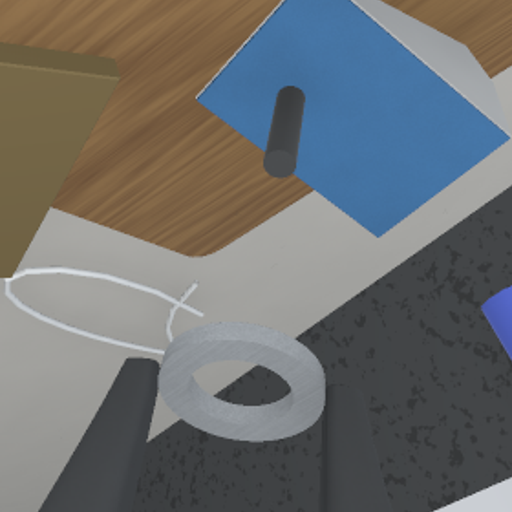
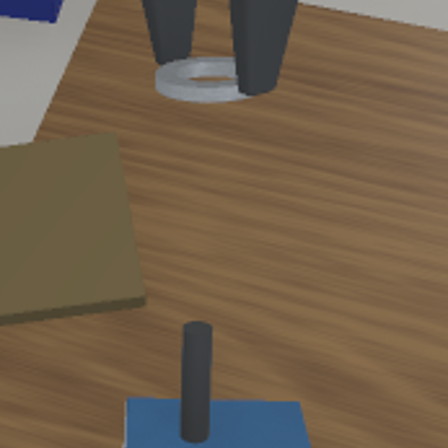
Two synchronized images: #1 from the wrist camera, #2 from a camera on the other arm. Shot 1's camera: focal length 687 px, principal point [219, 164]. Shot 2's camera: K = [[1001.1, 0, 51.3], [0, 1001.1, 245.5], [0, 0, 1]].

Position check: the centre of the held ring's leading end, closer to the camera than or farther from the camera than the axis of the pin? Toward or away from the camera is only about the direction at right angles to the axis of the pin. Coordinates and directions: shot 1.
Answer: Closer
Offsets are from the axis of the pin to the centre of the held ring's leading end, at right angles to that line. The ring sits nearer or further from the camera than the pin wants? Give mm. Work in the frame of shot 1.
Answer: Nearer, 2.3 mm.
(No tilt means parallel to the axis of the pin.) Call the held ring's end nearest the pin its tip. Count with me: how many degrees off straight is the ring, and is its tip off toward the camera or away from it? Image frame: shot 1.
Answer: 3 degrees, toward the camera.
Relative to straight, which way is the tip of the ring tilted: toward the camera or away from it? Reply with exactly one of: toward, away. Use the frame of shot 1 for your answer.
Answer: toward
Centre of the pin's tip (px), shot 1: [279, 164]
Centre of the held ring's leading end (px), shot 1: [242, 375]
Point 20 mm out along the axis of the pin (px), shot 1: [272, 204]
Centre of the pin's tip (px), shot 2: [197, 327]
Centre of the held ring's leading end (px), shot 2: [211, 85]
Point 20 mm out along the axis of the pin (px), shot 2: [199, 272]
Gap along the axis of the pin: 8.01 cm
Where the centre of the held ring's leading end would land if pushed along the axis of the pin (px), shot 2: [203, 326]
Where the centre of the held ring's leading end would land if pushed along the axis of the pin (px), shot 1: [280, 158]
